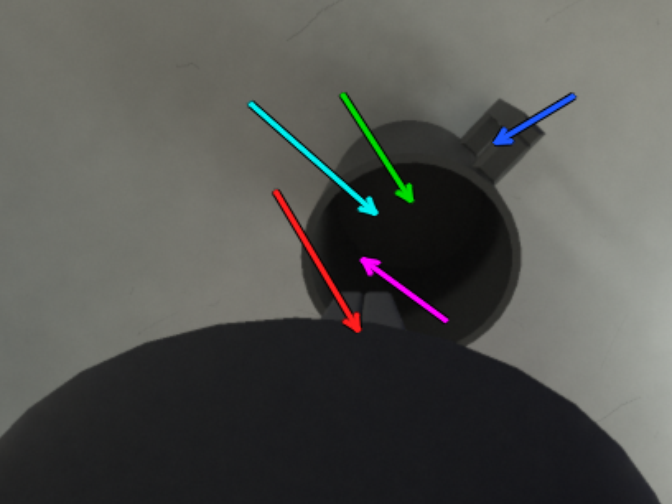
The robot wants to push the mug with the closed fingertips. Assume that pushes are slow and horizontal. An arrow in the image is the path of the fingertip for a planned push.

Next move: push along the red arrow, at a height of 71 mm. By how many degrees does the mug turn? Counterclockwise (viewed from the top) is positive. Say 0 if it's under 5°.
39
